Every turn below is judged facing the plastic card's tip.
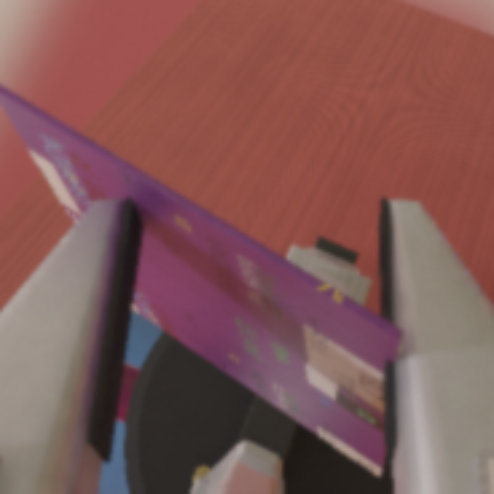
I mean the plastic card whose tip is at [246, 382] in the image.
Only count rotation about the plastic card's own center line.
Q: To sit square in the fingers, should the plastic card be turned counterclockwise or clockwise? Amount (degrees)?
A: Clockwise, 30°
